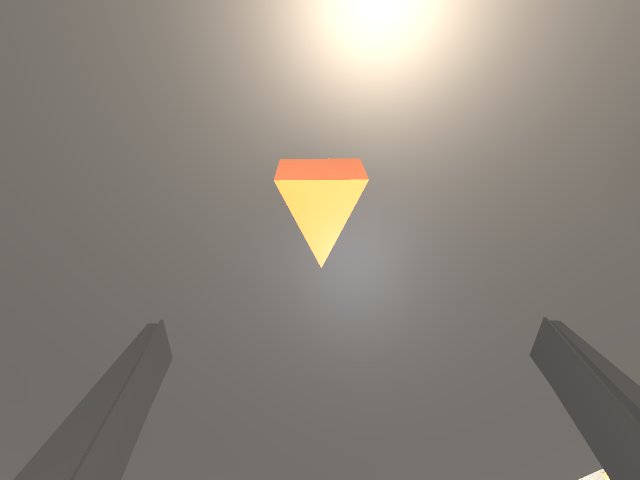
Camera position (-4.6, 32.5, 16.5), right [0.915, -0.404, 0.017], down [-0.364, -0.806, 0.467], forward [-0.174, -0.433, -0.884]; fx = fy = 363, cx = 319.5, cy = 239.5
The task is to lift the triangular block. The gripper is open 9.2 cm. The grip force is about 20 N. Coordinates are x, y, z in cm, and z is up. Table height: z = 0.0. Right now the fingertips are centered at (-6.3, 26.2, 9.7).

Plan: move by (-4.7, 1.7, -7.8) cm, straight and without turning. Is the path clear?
No
